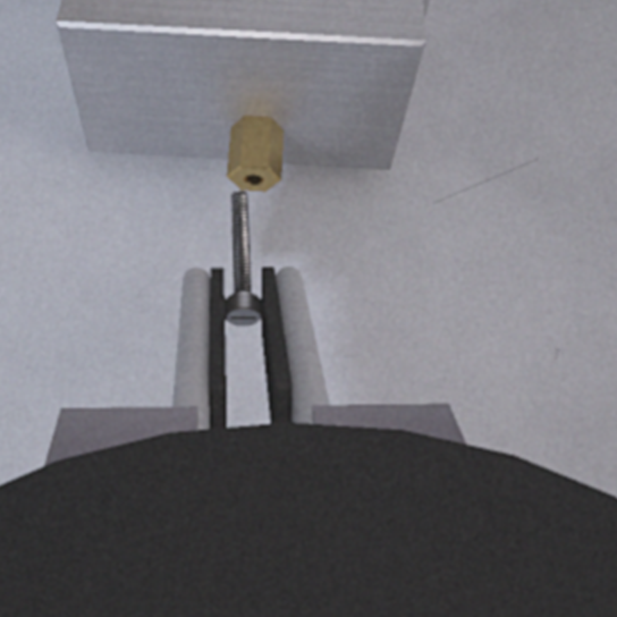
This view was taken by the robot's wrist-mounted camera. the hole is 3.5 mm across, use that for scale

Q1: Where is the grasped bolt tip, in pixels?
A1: (239, 194)
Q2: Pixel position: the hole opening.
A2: (253, 180)
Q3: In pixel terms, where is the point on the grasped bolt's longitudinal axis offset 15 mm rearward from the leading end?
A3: (241, 269)
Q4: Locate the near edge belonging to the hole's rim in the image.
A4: (254, 175)
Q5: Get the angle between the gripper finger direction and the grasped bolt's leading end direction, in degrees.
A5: 31.0
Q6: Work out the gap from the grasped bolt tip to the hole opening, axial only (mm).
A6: 4.5
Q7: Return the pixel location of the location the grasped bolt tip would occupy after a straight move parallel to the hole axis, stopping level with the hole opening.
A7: (241, 171)
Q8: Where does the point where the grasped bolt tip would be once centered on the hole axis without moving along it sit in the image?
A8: (252, 202)
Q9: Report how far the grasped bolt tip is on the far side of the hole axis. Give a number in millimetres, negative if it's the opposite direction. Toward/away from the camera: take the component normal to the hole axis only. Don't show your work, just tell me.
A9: -2.5
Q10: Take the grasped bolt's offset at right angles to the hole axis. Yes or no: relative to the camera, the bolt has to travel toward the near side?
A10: No
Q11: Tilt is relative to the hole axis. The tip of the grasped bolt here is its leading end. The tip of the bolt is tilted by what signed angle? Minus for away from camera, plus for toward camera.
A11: -8.6°
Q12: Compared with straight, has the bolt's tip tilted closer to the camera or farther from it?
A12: Farther from the camera.
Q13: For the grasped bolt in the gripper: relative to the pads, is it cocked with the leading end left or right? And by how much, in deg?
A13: 0.0°
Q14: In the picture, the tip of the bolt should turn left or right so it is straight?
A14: right
